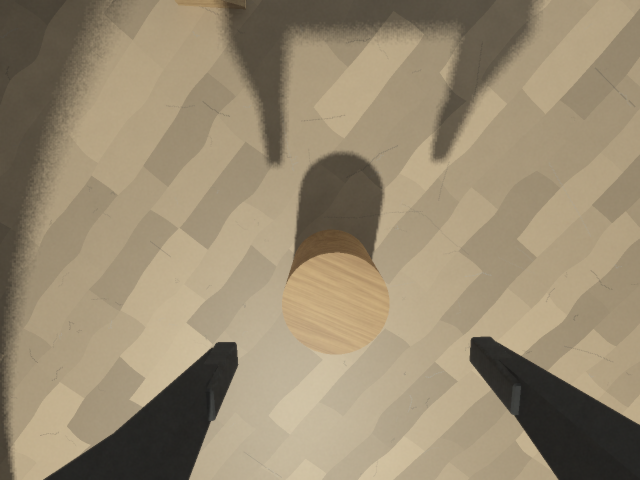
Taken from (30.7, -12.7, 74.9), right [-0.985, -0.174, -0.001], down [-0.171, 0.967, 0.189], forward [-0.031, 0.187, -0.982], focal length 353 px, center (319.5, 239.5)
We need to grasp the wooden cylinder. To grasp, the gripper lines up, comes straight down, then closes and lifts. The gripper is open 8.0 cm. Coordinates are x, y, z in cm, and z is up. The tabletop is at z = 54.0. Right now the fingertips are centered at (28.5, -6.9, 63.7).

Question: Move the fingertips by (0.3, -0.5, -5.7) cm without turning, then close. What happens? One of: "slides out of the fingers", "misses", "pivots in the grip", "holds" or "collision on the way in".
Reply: holds

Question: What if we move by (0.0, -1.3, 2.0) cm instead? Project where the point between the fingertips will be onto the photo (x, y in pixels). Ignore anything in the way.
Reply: (368, 345)

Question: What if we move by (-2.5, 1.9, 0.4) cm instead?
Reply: (415, 419)

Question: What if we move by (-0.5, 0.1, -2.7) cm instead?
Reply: (359, 323)

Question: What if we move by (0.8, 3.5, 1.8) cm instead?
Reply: (311, 477)

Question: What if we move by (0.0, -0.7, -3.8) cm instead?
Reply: (348, 295)

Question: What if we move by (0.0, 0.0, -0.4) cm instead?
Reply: (352, 346)

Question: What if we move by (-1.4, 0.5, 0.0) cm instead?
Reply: (390, 371)
